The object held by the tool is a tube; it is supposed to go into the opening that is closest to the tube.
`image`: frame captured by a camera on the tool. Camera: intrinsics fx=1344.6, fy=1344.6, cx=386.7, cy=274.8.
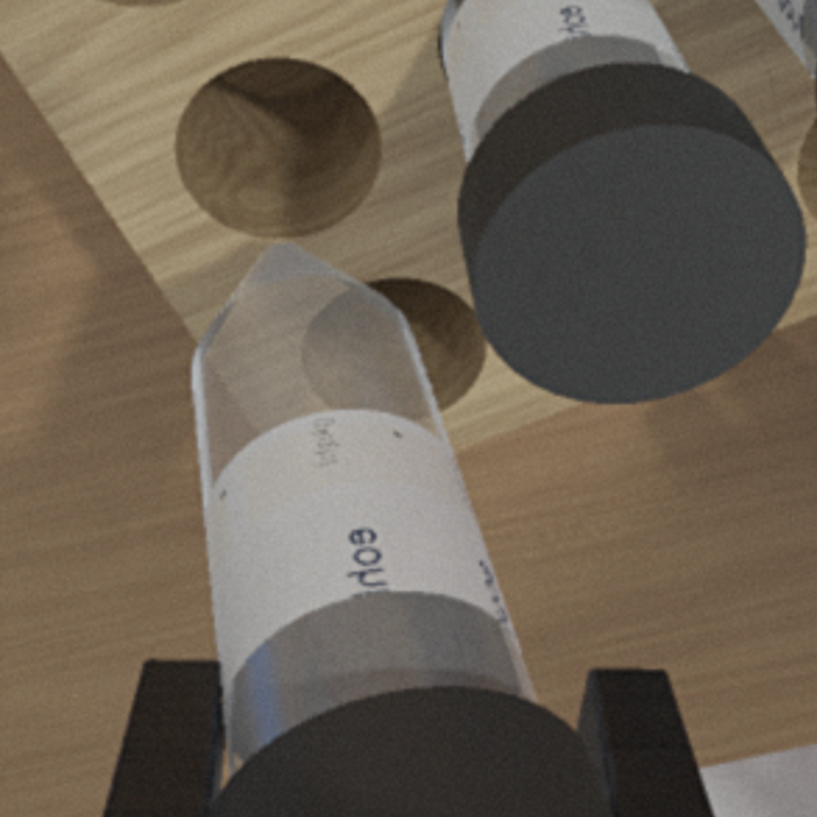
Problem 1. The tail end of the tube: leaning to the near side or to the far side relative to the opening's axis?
Near side

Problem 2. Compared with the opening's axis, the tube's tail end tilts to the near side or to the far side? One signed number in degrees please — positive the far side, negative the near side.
-2

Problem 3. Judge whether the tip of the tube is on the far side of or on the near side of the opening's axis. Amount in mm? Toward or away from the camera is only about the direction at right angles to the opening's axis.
12 mm to the far side

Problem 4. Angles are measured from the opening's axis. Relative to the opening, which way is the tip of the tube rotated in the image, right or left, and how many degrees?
Left, 6 degrees
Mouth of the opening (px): x=279, y=152
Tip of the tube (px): x=282, y=263
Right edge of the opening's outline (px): x=382, y=152
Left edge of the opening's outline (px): x=174, y=151
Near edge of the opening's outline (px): x=278, y=57
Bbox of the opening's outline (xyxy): [175, 57, 382, 238]
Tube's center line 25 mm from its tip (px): x=305, y=370
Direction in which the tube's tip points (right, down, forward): [-0.18, -0.53, 0.83]
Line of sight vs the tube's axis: 33°
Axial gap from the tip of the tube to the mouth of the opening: 10 mm
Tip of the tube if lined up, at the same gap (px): x=279, y=187
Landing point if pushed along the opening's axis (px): x=282, y=226
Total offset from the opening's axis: 12 mm
